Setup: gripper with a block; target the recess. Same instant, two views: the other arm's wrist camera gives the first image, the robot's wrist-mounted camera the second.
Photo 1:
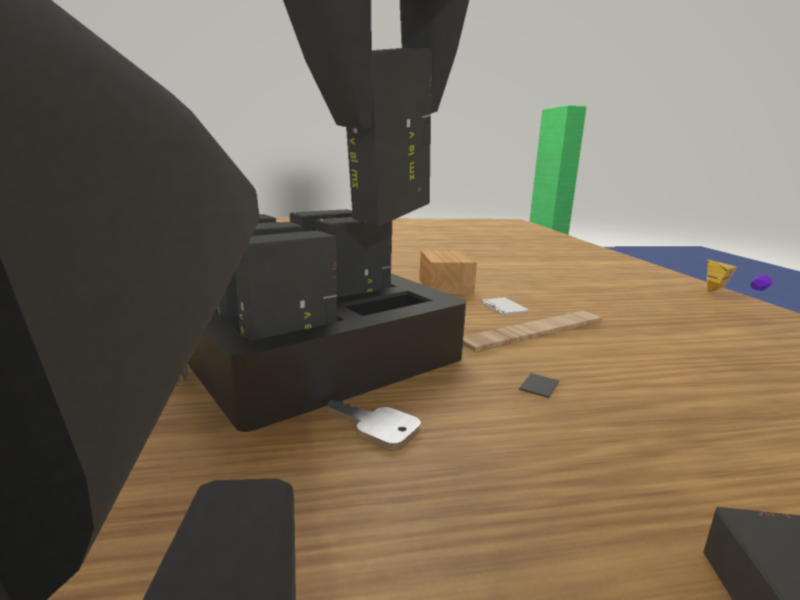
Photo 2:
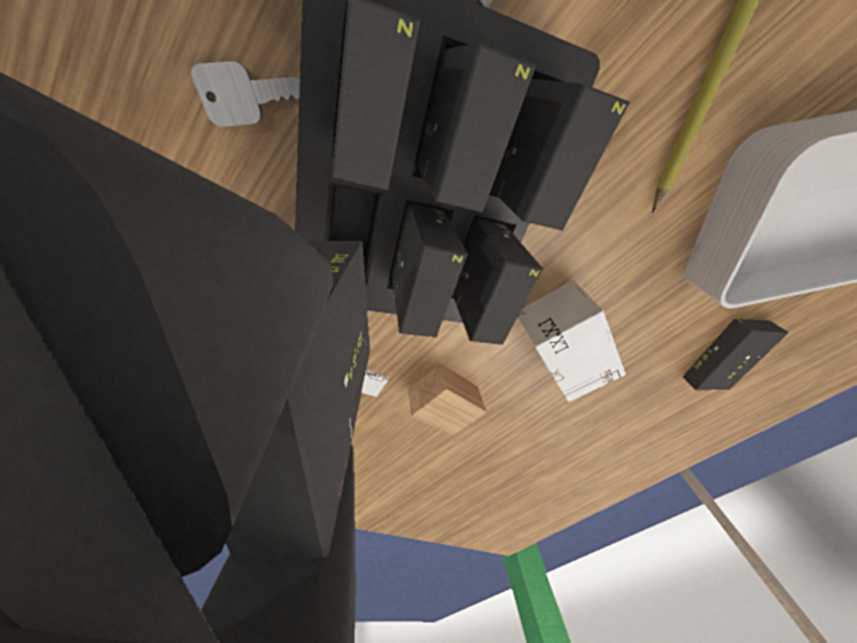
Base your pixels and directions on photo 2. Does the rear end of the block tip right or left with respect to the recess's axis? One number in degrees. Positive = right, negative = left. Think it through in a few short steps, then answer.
Tip at (342, 299)
50 mm back along its center line: (299, 389)
If it were straight, that would be at (330, 420)
The difference has a component of 32.6 px left
At about 4.73 px/mm, that's 32.6 / 4.73 = 6.9 mm
Its rear end leans asin(6.9 / 50) = 8° that way, so its tip points right
Answer: -8

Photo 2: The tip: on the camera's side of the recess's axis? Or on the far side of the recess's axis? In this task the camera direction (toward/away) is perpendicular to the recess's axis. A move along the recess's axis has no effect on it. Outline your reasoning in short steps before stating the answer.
Photo 2: tip at (342, 299), recess at (350, 239)
Photo 1: tip at (392, 211), recess at (387, 302)
Let g be the gap along the axis, d the offset away from photo 2's camera, and s the offset to the right in photo 2
s ≈ -0.9 mm
In photo 2 it looks 20.8 mm out along the axis: 0.41 g + 0.91 d + 0.01 s = 20.8
In photo 1 it looks 45.8 mm out along the axis: 0.95 g + 0.2 d + 0.24 s = 45.8
Solving: g = 48.2 mm, d = 1.2 mm
Answer: far side

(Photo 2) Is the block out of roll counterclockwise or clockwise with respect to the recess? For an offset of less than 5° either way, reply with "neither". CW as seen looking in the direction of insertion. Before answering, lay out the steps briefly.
Across its tip, its midline runs from (319, 299) to (364, 299)
Matched to the recess, that would run from (319, 295) to (364, 304)
So it's rolled about 13° counterclockwise
Answer: counterclockwise

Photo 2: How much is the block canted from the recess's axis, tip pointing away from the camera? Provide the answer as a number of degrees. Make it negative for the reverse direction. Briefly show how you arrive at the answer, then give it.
Tip at (342, 299)
50 mm back along its center line: (299, 389)
If it were straight, that would be at (330, 420)
The difference has a component of 25.7 px towards the camera
At about 2.89 px/mm, that's 25.7 / 2.89 = 8.9 mm
Its rear end leans asin(8.9 / 50) = 10° that way, so its tip points away from the camera
Answer: 10
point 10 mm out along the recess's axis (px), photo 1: (387, 284)
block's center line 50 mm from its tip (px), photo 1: (389, 106)
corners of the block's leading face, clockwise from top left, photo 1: (354, 220), (404, 198), (427, 204), (378, 227)
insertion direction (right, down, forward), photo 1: [-0.03, 0.95, 0.30]
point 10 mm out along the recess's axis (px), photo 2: (349, 248)
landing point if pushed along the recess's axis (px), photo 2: (348, 241)
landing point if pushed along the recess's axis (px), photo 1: (390, 302)

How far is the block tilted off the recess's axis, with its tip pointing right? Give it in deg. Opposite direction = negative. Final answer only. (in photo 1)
3
